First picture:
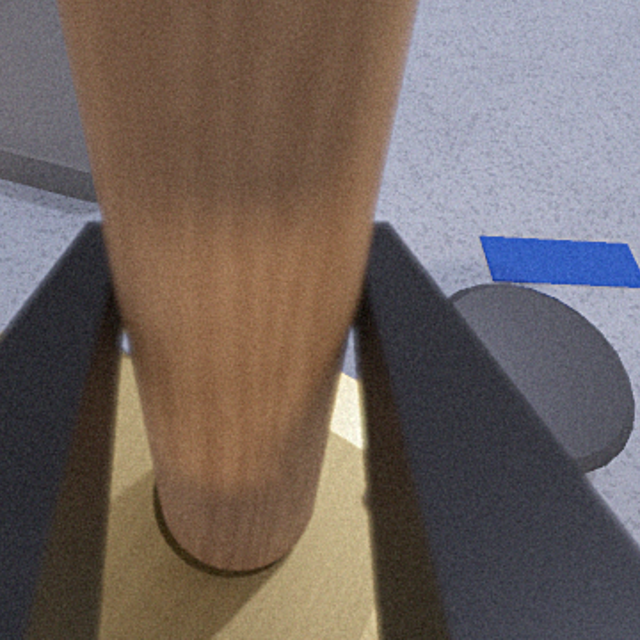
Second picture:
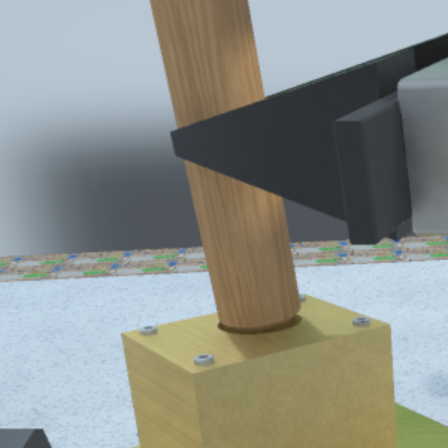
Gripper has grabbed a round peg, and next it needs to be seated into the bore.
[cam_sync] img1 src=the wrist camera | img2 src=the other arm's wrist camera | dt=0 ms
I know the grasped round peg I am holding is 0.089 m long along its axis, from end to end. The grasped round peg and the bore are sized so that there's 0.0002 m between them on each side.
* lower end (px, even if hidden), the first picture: (238, 491)
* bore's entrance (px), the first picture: (230, 494)
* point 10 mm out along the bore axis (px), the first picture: (237, 467)
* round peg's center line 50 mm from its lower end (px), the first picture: (238, 279)
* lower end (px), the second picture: (261, 316)
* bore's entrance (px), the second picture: (259, 322)
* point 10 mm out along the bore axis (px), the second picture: (255, 285)
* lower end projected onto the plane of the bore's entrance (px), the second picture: (261, 320)
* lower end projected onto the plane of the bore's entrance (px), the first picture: (237, 494)
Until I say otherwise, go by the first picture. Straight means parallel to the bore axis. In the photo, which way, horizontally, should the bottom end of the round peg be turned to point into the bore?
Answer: Left
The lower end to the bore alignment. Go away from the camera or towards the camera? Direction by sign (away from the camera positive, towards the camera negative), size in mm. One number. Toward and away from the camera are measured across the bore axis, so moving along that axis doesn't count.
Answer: -0.3
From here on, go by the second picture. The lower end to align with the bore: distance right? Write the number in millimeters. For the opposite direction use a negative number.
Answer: -0.5
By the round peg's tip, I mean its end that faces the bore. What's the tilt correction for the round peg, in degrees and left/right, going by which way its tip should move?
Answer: 5° left
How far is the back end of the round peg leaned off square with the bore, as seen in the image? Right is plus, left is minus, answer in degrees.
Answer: -5°
